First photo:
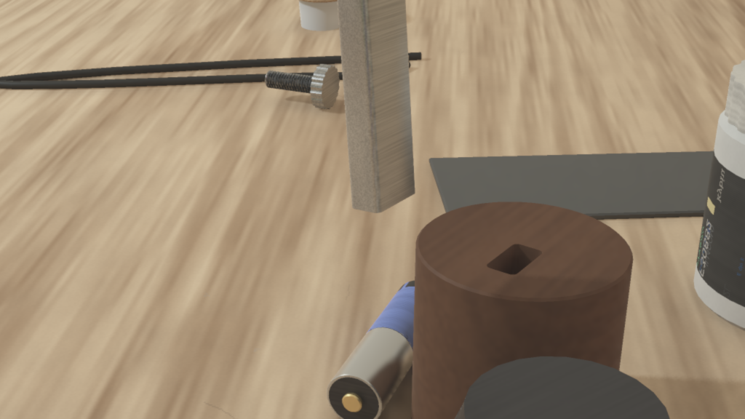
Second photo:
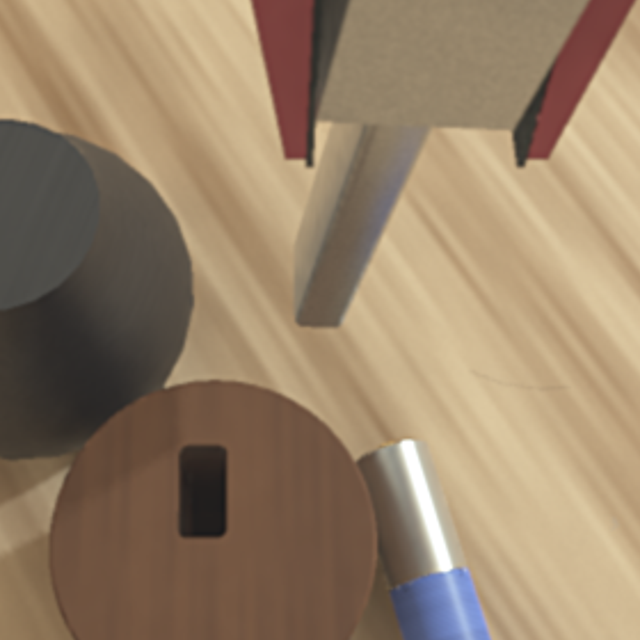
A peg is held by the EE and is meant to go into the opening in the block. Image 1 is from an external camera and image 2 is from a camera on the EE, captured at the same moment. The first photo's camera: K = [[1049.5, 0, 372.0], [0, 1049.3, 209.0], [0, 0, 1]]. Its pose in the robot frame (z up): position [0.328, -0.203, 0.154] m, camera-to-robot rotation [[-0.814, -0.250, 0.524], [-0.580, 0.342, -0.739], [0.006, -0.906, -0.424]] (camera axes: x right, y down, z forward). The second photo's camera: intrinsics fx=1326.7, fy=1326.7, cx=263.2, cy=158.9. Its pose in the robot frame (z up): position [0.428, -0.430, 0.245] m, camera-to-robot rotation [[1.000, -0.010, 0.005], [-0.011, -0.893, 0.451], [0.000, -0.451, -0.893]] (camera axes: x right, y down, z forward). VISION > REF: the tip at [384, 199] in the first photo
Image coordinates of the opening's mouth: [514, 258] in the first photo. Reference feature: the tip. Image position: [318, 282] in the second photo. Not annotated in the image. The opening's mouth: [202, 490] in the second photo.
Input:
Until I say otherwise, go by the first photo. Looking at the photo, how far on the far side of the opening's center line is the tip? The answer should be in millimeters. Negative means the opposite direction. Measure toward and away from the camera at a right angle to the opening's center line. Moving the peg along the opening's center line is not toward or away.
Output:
-13.1

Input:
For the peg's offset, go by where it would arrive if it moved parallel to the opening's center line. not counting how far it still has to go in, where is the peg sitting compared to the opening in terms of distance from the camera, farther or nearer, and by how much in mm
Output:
nearer, 13.1 mm

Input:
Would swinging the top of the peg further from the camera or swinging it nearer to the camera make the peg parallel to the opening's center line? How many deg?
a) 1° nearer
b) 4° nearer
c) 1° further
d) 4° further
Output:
b

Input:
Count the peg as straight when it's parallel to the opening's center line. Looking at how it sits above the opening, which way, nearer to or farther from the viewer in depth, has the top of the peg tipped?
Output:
Away from the viewer

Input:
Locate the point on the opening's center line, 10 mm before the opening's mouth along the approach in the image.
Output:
[517, 217]

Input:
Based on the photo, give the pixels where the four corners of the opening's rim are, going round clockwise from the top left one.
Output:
[484, 266], [515, 242], [544, 251], [514, 275]

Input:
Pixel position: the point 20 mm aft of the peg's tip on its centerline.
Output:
[378, 103]

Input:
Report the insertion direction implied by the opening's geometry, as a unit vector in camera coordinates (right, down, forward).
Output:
[-0.01, 0.91, 0.42]

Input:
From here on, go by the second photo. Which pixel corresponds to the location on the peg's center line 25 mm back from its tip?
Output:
[344, 213]

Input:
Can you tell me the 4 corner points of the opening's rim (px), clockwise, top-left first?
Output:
[178, 445], [227, 444], [227, 538], [177, 538]

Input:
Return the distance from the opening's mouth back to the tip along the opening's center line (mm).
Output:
18.8

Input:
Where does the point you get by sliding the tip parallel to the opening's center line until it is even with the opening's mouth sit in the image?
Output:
[313, 326]

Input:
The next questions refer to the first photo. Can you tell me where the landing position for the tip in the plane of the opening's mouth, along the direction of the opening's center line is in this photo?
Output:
[383, 282]

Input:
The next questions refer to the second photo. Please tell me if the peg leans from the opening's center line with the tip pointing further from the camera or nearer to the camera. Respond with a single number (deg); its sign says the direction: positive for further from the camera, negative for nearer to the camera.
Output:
1
